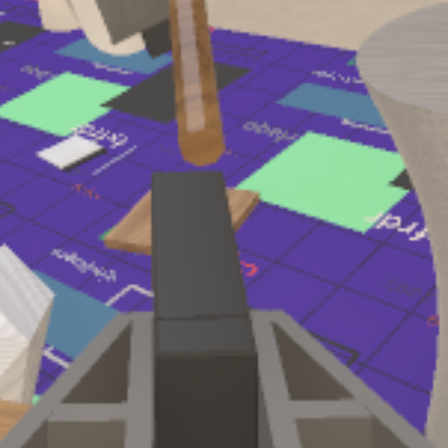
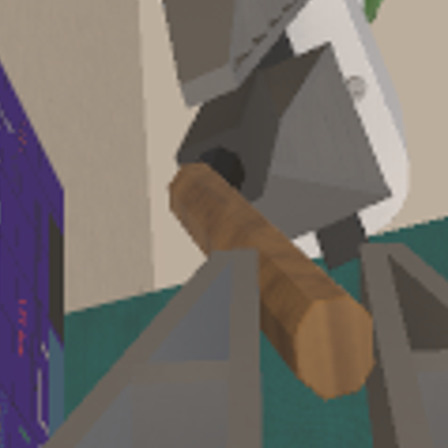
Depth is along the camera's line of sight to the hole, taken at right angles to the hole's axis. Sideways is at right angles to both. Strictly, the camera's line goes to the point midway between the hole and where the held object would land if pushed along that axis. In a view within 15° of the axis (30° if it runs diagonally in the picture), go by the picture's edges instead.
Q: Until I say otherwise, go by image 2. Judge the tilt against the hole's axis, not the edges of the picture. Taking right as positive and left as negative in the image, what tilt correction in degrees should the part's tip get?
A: 13°

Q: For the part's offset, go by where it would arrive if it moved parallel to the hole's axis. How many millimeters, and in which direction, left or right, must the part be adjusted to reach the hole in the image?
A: 2.1 mm, right

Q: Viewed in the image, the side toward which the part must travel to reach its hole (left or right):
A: Right

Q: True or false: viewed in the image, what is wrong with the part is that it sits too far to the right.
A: False

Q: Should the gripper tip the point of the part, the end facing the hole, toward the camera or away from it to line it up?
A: Toward the camera

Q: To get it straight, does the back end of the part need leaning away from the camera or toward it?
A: Away from the camera

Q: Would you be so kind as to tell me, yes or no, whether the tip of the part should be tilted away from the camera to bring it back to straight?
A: No

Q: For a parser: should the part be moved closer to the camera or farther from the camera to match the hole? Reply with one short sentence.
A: It should be moved farther from the camera.

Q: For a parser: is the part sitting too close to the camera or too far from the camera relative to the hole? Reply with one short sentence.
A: It is too close to the camera.

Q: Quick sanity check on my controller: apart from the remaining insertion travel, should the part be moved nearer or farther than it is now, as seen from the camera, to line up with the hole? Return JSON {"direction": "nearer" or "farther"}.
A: {"direction": "farther"}
